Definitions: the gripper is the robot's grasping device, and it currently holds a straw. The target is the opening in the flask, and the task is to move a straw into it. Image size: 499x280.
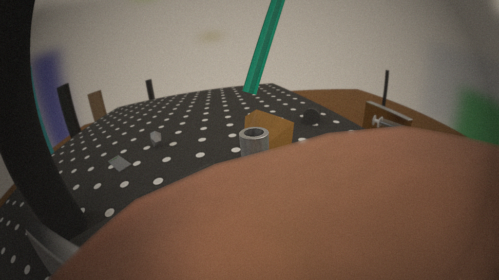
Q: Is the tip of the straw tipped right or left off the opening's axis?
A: left
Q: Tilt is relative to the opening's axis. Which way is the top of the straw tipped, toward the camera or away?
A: away
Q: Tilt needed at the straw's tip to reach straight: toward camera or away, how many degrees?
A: Away, 12°
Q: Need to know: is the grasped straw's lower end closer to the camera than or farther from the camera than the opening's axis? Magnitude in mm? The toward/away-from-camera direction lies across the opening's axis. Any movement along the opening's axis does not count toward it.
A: closer, 5.4 mm
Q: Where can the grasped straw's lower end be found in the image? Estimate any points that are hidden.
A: (249, 92)
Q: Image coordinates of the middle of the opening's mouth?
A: (253, 132)
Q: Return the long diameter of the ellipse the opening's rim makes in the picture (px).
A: 20 px
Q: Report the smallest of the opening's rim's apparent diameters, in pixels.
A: 8 px
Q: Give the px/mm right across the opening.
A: 1.5
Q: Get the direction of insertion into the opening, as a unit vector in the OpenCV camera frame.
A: [0.07, 0.90, 0.44]
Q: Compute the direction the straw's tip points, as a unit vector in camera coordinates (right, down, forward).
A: [-0.28, 0.93, 0.24]
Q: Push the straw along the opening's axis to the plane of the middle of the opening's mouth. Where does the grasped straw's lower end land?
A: (252, 135)
